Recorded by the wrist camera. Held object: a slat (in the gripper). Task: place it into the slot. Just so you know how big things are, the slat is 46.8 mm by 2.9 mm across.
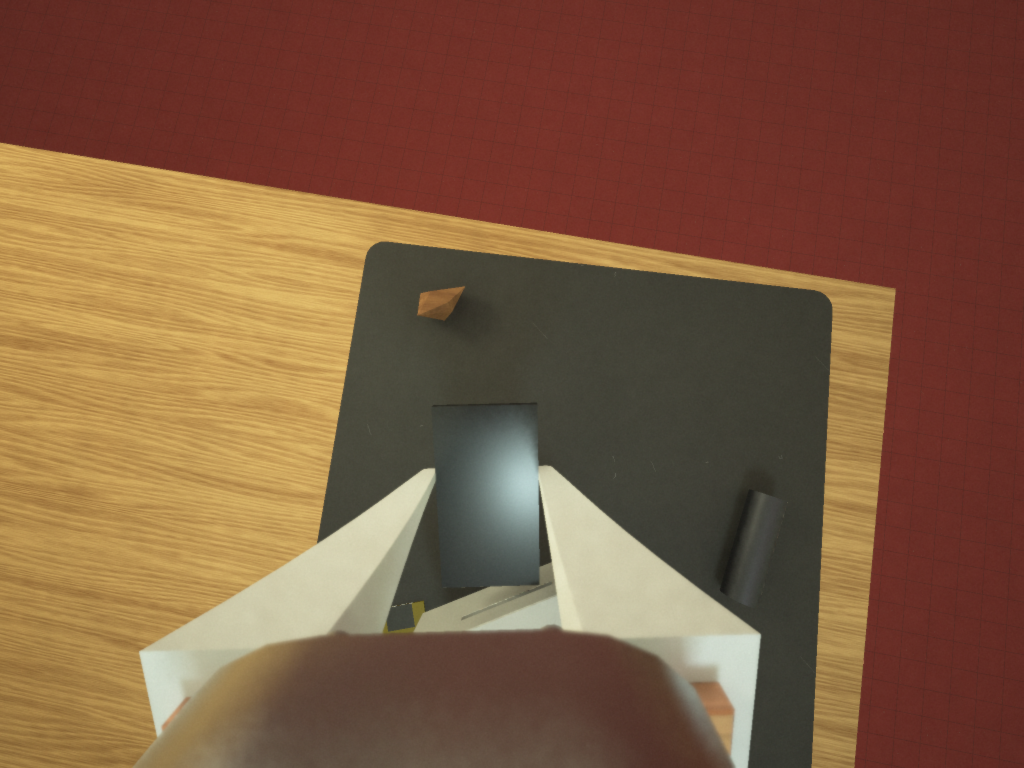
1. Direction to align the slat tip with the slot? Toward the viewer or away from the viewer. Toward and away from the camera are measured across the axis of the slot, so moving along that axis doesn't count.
Away
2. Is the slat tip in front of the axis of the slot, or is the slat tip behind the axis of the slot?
In front
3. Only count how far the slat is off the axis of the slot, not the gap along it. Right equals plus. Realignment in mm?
4.6 mm
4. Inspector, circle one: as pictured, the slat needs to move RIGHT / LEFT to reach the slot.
Right
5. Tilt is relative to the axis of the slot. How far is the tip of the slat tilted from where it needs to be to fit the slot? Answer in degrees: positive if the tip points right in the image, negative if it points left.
-16°
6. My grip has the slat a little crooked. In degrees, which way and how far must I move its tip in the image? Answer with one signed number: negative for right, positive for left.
-16°
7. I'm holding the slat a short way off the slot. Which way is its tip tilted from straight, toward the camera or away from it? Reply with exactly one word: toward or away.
away
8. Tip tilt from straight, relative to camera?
20° away from the camera.
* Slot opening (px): x=506, y=600
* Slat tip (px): x=490, y=584
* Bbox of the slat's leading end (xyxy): [441, 581, 539, 588]
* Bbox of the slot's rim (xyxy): [461, 580, 552, 620]
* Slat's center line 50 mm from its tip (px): x=487, y=487
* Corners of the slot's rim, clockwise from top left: x=462, y=616, x=551, y=580, x=552, y=584, x=461, y=620
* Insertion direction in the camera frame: [0.36, 0.93, -0.10]
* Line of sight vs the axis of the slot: 69°
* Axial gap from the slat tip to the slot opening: 11.4 mm
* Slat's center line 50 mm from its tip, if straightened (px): x=455, y=486
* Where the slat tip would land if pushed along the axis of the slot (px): x=499, y=608
